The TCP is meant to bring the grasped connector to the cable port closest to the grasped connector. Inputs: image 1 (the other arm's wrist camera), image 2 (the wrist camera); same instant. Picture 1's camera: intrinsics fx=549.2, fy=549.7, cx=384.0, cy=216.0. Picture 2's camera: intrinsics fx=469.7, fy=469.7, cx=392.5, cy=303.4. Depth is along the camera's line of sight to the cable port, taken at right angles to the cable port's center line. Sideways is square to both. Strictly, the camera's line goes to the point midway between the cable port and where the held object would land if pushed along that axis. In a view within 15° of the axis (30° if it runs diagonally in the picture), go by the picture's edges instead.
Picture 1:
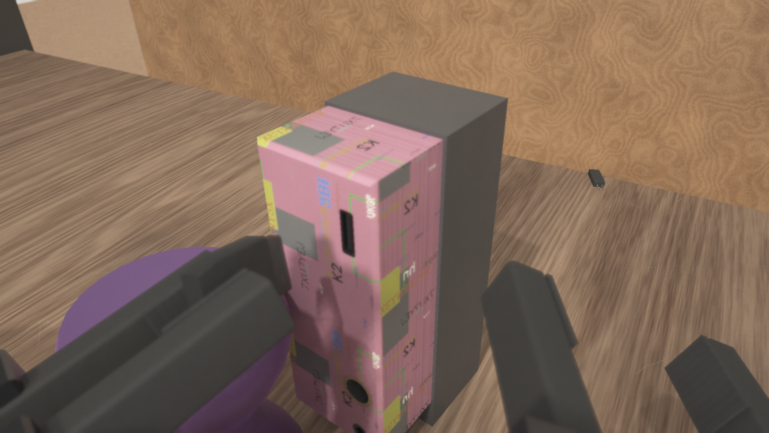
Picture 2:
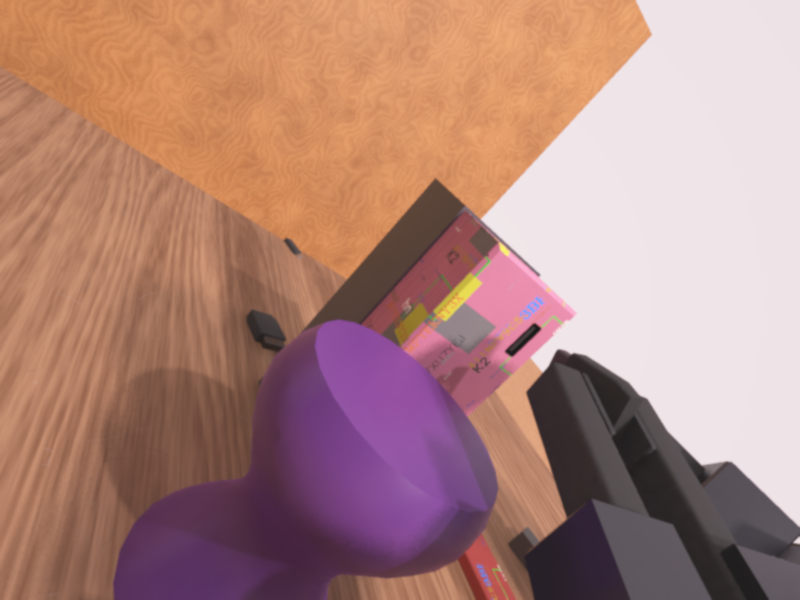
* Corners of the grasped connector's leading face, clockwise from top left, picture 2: (556, 348), (566, 350), (545, 390), (535, 389)
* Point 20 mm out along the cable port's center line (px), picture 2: (548, 372)
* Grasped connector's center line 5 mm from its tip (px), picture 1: (268, 268)
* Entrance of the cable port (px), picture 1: (347, 233)
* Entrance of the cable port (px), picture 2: (523, 340)
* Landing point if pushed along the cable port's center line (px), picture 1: (337, 224)
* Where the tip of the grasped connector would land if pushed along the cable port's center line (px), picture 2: (520, 331)

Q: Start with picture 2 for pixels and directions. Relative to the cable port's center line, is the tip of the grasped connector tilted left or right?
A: Left

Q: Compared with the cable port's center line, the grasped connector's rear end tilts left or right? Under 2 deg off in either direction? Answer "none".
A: Right
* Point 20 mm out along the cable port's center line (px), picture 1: (300, 266)

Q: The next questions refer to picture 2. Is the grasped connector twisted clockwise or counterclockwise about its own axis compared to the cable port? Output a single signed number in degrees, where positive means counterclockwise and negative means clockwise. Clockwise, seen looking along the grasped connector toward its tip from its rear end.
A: 17
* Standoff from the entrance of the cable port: 23.5 mm
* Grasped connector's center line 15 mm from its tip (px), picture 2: (585, 394)

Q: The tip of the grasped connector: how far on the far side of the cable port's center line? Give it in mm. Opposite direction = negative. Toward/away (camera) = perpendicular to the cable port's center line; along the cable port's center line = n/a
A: -4.3
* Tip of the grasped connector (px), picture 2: (551, 369)

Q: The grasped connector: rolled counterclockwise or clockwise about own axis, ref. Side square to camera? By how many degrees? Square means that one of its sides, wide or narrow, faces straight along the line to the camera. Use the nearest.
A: Counterclockwise, 17 deg
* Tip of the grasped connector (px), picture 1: (280, 262)
